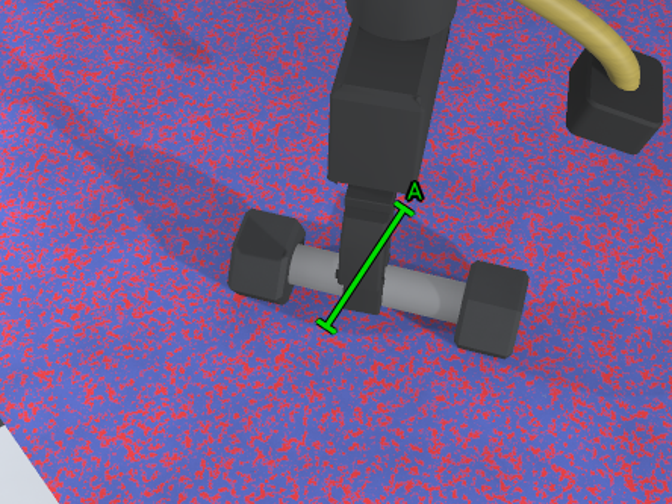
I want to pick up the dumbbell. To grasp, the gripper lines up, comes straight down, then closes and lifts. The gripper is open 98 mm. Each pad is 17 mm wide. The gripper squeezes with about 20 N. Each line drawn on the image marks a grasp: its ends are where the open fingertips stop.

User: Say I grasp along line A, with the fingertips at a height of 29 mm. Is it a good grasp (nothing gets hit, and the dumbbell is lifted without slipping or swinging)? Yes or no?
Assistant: No
